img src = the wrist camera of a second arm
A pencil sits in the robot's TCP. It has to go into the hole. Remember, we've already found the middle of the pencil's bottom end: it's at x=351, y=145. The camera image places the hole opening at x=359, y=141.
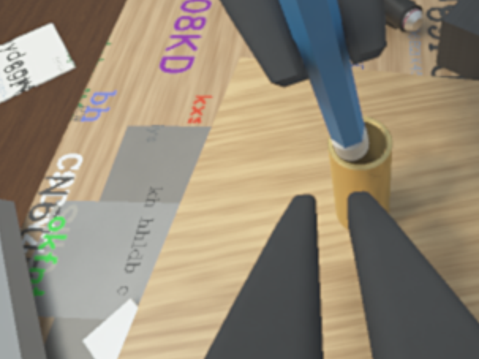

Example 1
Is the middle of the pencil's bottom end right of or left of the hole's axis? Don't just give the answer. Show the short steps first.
Lower end at x=351, y=145, hole at x=359, y=141
Gap along the axis ≈ 2.4 mm
Pushed straight in, it lands at x=352, y=150
Its miss has a component of 8.3 px left
Scale that way ≈ 3.54 px/mm
Offset = 8.3 / 3.54 = 2.3 mm
Final answer: left

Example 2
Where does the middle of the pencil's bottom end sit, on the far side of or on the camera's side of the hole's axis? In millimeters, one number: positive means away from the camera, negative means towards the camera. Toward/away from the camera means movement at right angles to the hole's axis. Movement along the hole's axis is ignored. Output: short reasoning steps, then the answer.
Lower end at x=351, y=145, hole at x=359, y=141
Gap along the axis ≈ 2.4 mm
Pushed straight in, it lands at x=352, y=150
Its miss has a component of 8.9 px towards the camera
Scale that way ≈ 2.95 px/mm
Offset = 8.9 / 2.95 = 3.0 mm
Final answer: -3.0

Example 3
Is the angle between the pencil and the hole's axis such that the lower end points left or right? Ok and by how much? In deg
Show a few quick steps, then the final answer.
Lower end at x=351, y=145
50 mm back along its center line: x=321, y=43
If it were straight, that would be at x=343, y=8
The difference has a component of 22.8 px left
At about 5.02 px/mm, that's 22.8 / 5.02 = 4.5 mm
Its top leans asin(4.5 / 50) = 5° that way, so its lower end points right
Final answer: right, 5 degrees

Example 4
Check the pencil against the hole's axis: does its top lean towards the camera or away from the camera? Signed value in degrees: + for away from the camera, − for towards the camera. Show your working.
If it were straight, the pencil would be seen about 34° from end-on
It's seen about 24° from end-on
Its top leans 34 - 24 = 10° towards the camera, so its lower end points away from the camera
Final answer: -10

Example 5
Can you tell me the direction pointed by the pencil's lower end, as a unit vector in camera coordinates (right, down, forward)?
[0.14, 0.48, 0.87]
